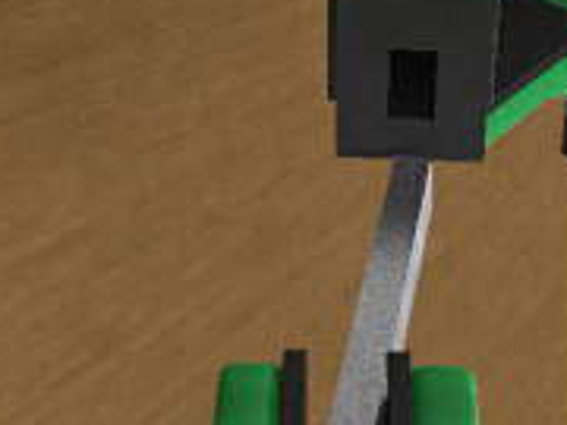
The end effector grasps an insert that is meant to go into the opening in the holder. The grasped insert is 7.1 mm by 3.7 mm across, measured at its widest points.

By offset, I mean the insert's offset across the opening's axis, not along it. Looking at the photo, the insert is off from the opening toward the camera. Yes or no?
No

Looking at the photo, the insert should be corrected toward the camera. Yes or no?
Yes

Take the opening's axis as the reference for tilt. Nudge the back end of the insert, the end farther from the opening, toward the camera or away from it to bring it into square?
Toward the camera

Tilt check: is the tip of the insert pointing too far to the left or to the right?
right
